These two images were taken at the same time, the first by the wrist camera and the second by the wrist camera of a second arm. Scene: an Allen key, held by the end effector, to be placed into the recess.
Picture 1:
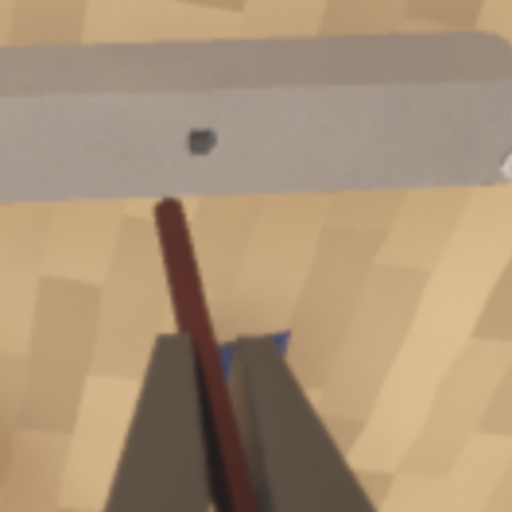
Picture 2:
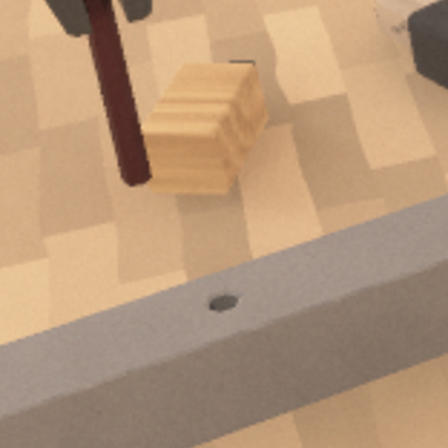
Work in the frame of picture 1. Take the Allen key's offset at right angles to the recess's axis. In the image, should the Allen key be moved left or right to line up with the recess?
Right

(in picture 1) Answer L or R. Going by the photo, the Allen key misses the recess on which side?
L

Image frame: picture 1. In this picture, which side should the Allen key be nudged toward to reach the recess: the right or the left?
It should be nudged toward the right.

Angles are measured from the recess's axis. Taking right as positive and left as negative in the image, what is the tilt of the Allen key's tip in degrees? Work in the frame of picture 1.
-3°

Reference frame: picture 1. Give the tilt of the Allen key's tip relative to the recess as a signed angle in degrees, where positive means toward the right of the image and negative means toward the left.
-3°

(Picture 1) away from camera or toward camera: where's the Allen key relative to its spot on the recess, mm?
toward camera, 4.9 mm

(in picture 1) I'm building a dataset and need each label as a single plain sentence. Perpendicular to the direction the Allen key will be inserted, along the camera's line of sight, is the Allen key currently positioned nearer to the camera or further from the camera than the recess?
It is positioned nearer to the camera.
